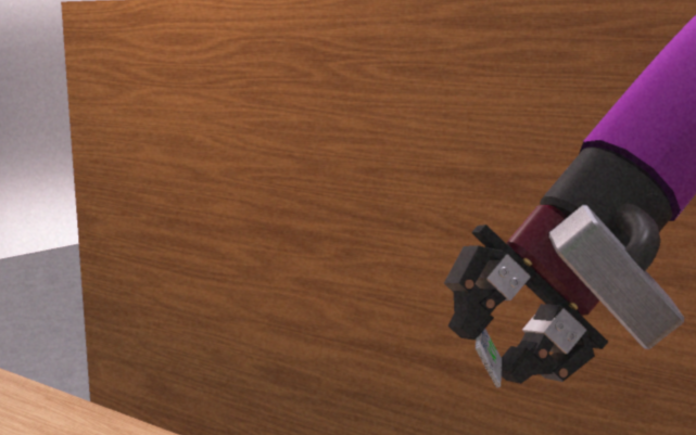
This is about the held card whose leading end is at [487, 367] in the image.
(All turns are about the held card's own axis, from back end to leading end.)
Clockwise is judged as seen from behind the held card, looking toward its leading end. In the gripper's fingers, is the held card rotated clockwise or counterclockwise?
counterclockwise
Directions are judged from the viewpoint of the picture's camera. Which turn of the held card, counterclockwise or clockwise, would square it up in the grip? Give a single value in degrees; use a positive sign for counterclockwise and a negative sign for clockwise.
+18
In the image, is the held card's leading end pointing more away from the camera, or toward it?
toward
